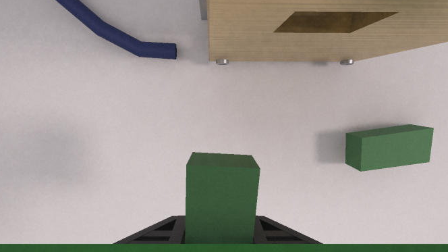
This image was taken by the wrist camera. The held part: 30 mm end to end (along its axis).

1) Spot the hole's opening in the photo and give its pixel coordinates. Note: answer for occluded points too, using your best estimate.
[326, 24]
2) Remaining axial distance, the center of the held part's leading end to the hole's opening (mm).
26.5 mm
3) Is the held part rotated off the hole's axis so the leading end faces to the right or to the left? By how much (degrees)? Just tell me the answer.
right, 3°
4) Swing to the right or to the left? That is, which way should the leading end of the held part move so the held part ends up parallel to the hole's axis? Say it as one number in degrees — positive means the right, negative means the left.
-3
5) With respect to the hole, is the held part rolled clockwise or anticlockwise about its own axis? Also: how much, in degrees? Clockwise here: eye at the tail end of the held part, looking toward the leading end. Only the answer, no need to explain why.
anticlockwise, 2°
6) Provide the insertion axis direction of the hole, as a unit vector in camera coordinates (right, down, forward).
[0.00, -0.94, -0.34]
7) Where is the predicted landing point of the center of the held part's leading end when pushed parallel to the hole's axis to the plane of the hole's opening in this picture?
[223, 25]
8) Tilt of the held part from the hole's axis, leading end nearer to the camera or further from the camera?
further
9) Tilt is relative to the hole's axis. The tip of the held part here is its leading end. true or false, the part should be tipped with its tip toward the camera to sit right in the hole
true
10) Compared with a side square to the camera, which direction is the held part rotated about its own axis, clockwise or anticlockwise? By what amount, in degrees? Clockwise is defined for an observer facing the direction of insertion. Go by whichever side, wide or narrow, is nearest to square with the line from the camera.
clockwise, 2°
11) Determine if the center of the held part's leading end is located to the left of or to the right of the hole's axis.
left
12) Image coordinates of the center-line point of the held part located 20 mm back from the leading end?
[218, 238]
